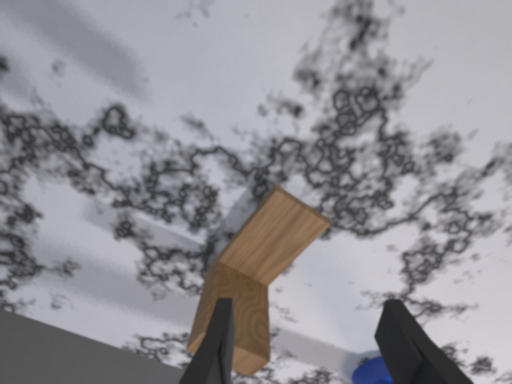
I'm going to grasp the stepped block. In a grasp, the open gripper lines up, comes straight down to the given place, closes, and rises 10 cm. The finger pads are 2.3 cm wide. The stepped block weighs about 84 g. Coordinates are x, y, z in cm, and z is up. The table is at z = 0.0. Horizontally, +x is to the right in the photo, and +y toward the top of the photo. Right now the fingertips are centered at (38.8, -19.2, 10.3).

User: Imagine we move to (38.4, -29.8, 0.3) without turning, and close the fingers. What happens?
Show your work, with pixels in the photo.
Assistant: Open fingertips: (244, 296) and (306, 297)
Their height above the table: 0.3 cm
Way in: a finger hits the stepped block at (237, 371).
Answer: A finger hits the stepped block on the way in.
